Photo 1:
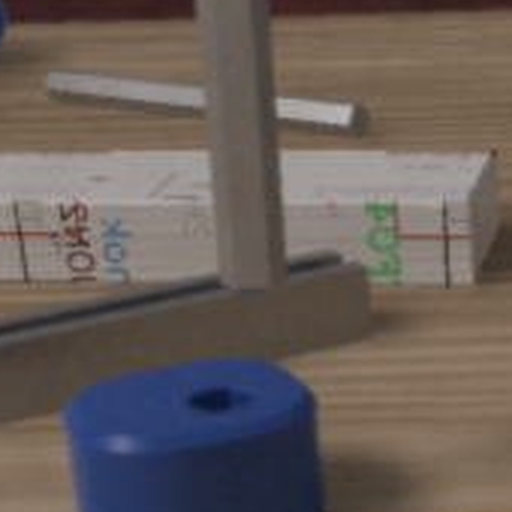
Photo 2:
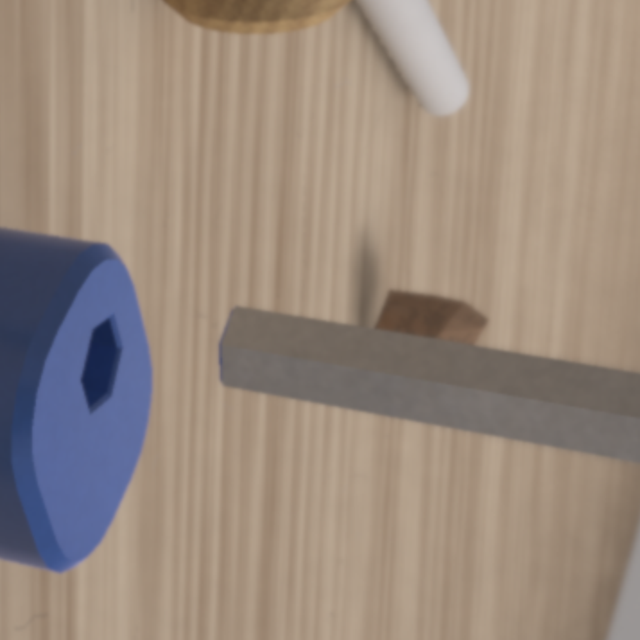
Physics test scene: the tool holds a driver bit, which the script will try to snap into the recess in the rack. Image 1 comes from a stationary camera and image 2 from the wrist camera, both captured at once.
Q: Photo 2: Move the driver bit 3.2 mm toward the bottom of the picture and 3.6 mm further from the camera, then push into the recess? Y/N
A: No. Swing the driver bit's tail end 2° further from the camera, pivoting on its tip. Turn it 20° anticlockwise, as seen from its tail end. Then make that move, and guide it straight in.
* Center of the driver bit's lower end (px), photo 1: (254, 284)
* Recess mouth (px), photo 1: (221, 398)
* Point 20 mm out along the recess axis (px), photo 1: (202, 214)
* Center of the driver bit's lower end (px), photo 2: (232, 345)
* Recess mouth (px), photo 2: (102, 363)
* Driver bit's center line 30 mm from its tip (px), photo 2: (623, 414)
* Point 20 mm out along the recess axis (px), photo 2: (337, 406)
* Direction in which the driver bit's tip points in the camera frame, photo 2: [-0.92, -0.11, 0.38]
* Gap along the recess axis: 11.9 mm
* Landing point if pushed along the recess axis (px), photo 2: (92, 321)
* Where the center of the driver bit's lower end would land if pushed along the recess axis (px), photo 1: (264, 391)

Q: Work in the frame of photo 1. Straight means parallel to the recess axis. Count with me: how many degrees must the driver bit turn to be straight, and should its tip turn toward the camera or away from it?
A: 2 degrees, away from the camera.

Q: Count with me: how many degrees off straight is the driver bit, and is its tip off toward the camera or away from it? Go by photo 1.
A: 2 degrees, toward the camera.
